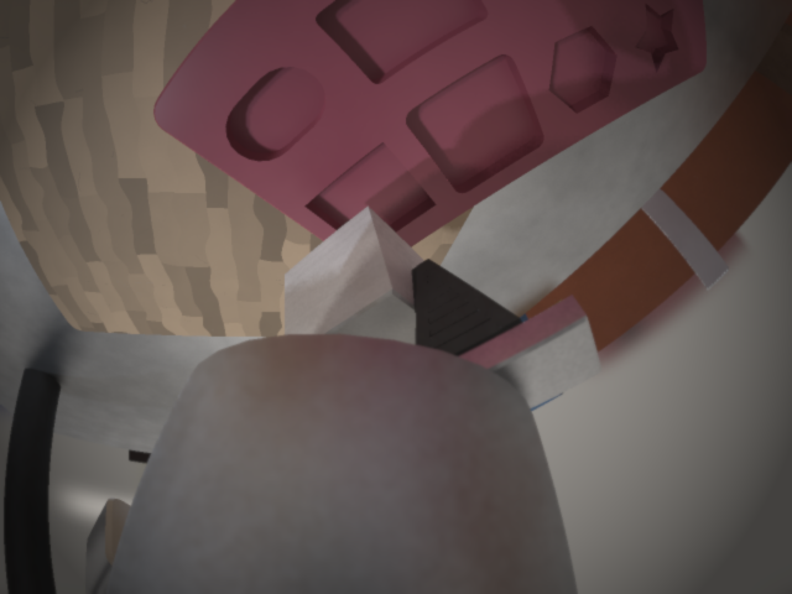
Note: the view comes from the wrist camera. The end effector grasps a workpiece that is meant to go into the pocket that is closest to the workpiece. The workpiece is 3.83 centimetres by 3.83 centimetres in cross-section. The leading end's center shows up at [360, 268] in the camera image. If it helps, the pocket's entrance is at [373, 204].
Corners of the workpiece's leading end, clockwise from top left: [287, 272], [367, 207], [427, 265], [355, 312]
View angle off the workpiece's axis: 45°
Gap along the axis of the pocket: 28.9 mm
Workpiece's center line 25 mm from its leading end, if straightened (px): [372, 326]
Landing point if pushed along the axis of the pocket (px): [350, 219]
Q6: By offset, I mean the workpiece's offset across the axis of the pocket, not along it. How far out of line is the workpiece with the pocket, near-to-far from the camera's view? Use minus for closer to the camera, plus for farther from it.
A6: +4.9 mm
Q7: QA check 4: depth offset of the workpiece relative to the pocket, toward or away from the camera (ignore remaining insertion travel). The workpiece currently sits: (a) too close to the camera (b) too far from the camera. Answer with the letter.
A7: b
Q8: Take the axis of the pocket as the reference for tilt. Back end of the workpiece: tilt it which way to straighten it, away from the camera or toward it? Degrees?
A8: Away from the camera, 2°
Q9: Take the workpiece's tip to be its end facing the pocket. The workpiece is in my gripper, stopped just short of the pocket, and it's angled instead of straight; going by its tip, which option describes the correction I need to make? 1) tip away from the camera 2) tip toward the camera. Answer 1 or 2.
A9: 2
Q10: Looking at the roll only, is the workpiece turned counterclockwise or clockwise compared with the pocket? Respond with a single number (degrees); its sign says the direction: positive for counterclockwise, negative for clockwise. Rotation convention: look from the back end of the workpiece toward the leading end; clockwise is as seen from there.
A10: 0
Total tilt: 2°
